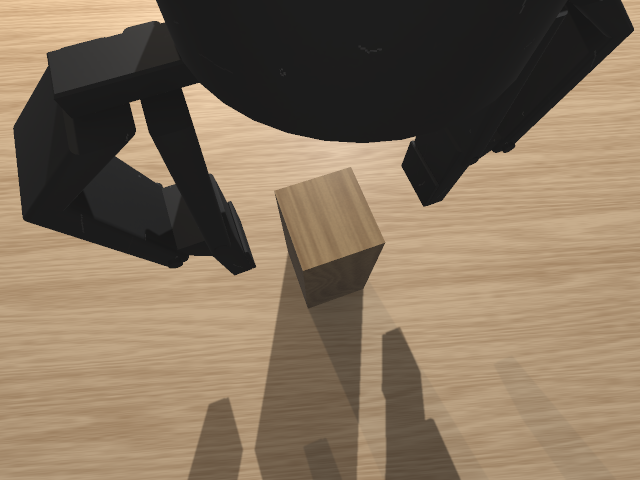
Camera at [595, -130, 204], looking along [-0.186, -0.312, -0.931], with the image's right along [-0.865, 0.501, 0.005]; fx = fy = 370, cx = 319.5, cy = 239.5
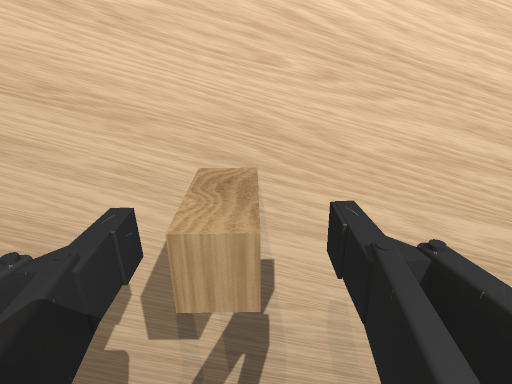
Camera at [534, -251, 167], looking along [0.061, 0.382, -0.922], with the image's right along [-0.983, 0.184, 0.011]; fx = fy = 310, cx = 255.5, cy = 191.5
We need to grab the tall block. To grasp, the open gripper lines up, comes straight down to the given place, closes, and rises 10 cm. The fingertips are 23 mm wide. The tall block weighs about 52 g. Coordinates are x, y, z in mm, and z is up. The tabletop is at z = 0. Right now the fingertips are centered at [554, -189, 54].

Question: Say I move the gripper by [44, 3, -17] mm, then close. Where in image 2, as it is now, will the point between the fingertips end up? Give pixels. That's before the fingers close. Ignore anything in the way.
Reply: [146, 232]

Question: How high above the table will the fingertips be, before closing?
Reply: 37 mm

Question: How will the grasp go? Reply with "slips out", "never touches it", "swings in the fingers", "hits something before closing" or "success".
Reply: hits something before closing
